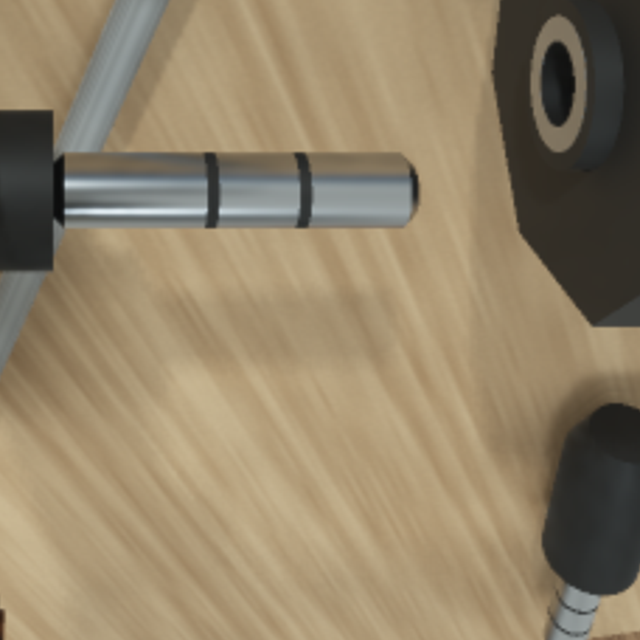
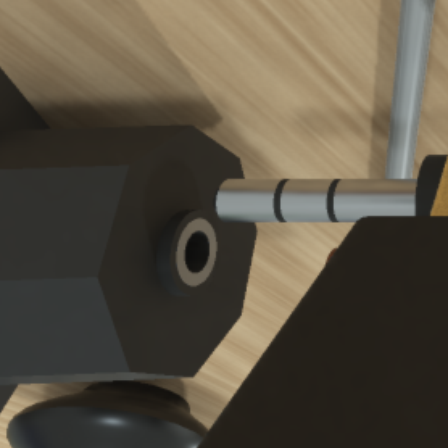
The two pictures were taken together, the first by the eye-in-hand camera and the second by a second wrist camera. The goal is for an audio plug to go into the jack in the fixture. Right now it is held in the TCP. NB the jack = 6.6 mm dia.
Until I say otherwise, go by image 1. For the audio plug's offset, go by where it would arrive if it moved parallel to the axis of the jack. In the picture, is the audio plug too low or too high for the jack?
It's too low in the picture.
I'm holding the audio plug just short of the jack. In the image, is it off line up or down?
down
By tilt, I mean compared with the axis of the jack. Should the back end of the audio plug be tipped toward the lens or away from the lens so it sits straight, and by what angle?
Away from the lens, 2°
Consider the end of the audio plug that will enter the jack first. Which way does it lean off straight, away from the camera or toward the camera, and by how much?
Away from the camera, 2°
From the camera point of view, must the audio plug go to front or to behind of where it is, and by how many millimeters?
To front, 9 mm
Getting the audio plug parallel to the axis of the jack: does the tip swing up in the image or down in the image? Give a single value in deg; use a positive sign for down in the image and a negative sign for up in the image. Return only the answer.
1
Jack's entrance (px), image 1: (557, 83)
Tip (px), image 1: (411, 190)
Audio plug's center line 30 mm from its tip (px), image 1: (53, 190)
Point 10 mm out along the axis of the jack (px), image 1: (425, 81)
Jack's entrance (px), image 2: (197, 251)
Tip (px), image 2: (222, 200)
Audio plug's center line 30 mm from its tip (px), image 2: (428, 200)
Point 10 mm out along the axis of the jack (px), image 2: (261, 249)
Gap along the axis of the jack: 9 mm
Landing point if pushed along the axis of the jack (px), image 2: (161, 202)
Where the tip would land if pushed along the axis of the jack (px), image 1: (518, 191)
